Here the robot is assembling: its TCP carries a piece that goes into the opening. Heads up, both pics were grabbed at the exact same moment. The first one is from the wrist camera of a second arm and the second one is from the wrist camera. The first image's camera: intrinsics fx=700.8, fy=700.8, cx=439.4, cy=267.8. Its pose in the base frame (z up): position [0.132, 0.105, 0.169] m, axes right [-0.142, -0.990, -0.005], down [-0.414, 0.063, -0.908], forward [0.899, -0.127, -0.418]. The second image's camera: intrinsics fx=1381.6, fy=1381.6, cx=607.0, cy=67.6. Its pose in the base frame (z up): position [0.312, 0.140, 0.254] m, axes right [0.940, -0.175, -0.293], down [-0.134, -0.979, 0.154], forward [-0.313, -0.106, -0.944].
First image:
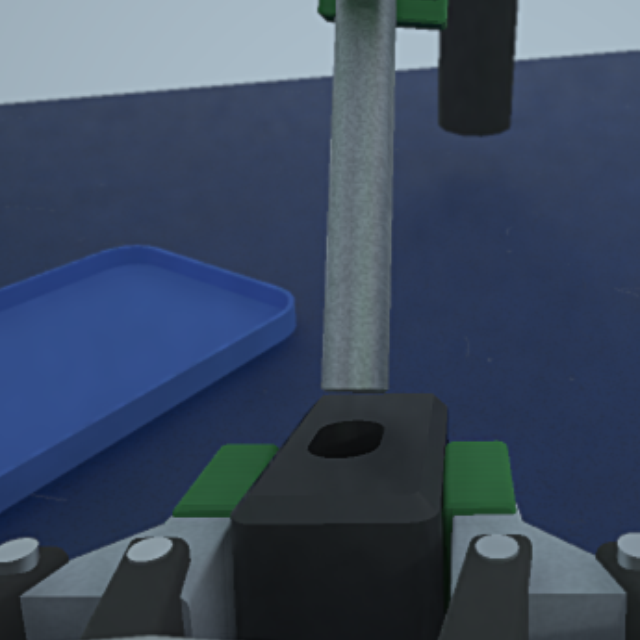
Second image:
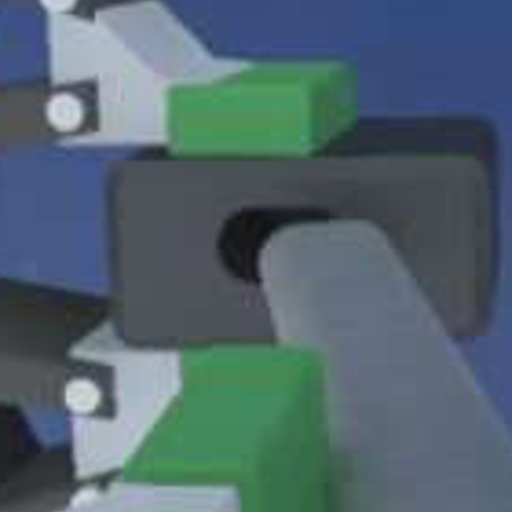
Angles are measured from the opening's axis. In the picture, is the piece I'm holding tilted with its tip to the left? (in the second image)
Yes

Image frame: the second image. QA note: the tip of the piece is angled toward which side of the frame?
Left

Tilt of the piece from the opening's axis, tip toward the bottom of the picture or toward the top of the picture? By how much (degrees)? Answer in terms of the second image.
up, 1°

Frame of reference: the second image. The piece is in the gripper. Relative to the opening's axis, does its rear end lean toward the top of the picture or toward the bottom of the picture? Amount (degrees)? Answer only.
down, 1°

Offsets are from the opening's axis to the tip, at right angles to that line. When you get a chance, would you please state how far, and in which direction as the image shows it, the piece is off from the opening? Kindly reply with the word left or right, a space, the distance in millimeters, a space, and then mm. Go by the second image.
right 6.1 mm

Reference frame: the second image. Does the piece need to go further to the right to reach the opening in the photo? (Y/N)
N

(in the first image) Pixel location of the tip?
(355, 392)

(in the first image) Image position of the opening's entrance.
(347, 437)

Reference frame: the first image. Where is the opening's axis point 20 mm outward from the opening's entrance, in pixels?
(342, 301)

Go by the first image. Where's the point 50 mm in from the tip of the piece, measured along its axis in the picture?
(364, 87)

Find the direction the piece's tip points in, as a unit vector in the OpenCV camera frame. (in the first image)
[-0.01, 0.98, -0.18]

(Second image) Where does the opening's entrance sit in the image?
(282, 245)

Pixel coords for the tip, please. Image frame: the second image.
(325, 258)

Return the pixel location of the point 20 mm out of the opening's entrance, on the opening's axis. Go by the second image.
(249, 290)

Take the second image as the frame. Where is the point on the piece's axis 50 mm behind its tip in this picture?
(392, 408)

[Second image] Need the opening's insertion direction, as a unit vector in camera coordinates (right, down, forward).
[-0.05, -0.13, 0.99]

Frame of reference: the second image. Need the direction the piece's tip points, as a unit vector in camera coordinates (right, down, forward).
[-0.31, -0.14, 0.94]

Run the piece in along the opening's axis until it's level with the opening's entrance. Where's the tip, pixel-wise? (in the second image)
(331, 247)

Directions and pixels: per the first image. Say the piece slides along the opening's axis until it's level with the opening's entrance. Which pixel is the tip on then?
(356, 424)
